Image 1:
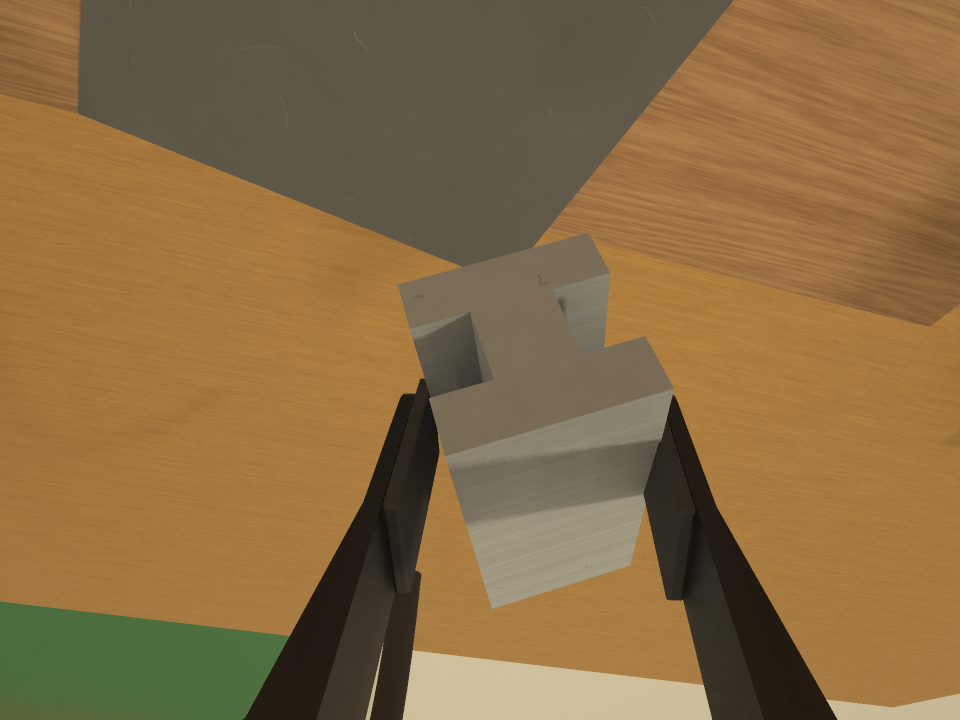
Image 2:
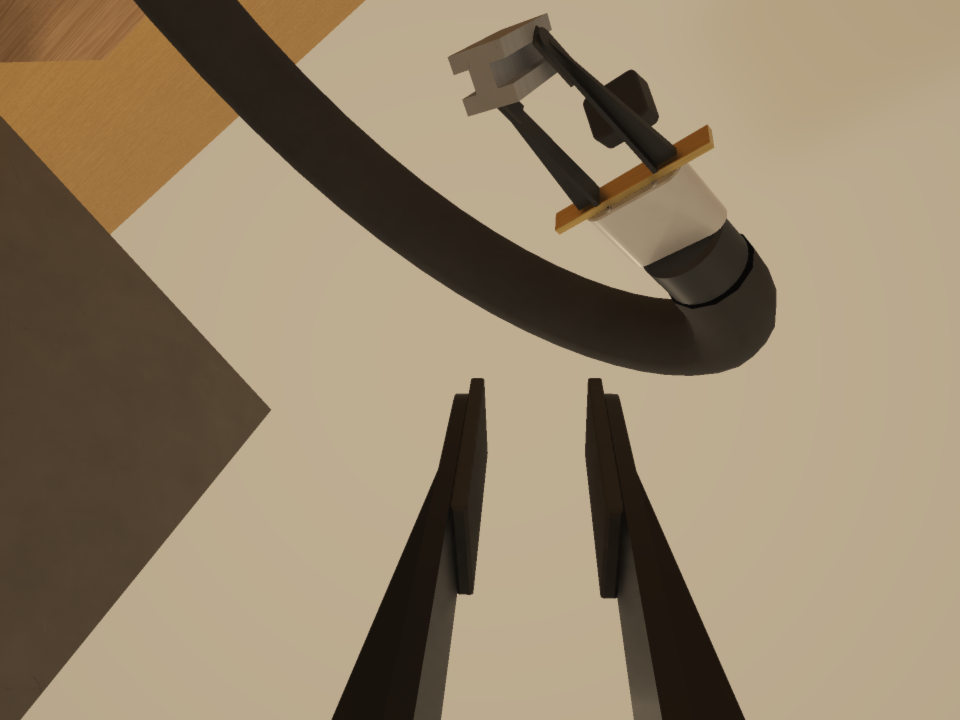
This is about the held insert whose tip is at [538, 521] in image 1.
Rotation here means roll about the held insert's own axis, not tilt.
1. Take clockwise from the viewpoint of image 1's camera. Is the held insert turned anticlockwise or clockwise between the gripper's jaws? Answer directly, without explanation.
Anticlockwise
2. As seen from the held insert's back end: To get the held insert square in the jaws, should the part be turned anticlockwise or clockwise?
Clockwise
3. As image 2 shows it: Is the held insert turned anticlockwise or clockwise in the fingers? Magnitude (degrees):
Clockwise, 18°
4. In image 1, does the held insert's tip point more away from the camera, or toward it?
Away
